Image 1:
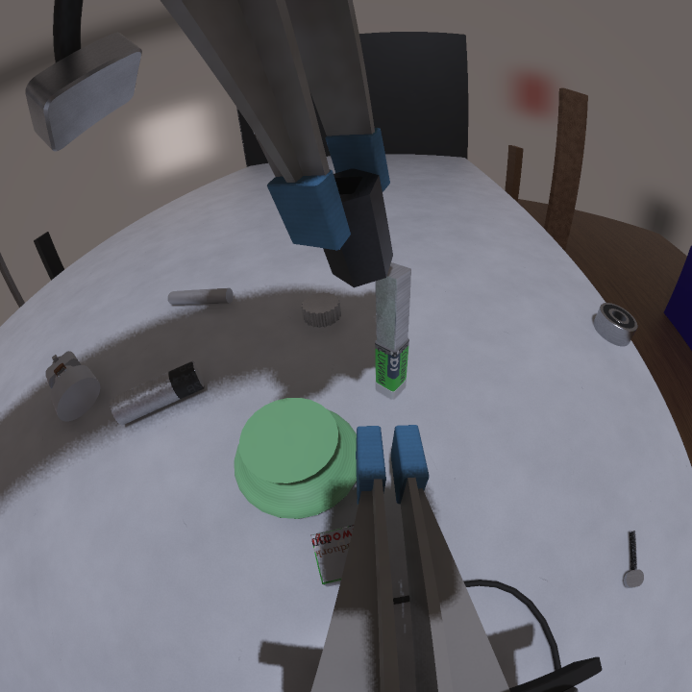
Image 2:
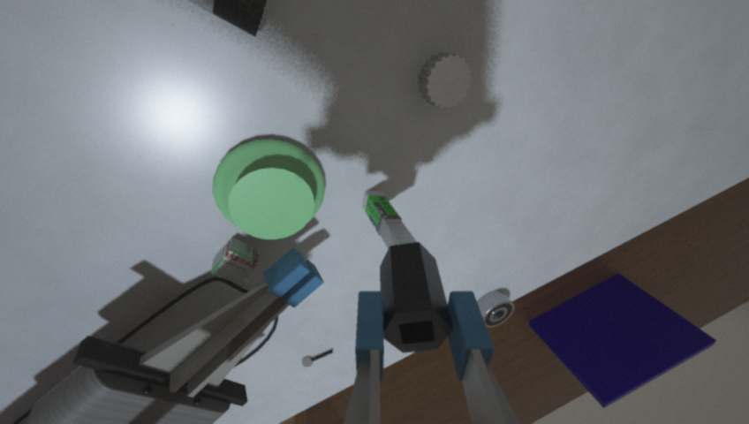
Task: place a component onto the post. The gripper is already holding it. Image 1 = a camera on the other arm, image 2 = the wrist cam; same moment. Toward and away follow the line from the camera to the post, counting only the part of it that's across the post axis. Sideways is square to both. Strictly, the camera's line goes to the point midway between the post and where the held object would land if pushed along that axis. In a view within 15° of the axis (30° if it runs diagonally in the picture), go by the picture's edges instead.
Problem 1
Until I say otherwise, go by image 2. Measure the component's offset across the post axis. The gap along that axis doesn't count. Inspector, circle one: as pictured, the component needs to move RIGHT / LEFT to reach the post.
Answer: Right
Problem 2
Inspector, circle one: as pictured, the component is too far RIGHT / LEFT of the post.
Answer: Left
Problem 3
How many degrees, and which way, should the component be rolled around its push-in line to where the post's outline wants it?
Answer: 22.0° clockwise.
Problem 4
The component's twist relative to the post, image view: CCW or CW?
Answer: CCW
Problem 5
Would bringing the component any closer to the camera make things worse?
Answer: Yes
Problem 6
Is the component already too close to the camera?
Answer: Yes
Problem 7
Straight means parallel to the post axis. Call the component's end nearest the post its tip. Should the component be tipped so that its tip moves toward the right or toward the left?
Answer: Its tip should move toward the left.
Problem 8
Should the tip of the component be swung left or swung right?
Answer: It should be swung left.
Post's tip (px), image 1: [393, 270]
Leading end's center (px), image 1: [363, 264]
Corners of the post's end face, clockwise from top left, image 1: [373, 271], [389, 261], [412, 268], [396, 279]
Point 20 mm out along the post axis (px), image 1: [393, 229]
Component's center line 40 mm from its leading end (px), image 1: [342, 187]
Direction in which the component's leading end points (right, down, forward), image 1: [0.23, 0.53, 0.82]
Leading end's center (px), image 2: [407, 262]
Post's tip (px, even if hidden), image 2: [417, 269]
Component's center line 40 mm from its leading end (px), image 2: [416, 330]
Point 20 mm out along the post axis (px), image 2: [434, 295]
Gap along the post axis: 4.4 mm
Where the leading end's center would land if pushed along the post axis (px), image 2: [403, 256]
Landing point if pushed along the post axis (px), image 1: [363, 273]
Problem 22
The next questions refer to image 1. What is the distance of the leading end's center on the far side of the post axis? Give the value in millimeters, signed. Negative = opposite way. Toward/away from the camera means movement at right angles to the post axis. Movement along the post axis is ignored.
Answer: -3.0
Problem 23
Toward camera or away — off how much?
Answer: 3.0 mm toward the camera.
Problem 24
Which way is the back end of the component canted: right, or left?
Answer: It's canted left.
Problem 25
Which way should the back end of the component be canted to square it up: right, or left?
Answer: It should be canted right.
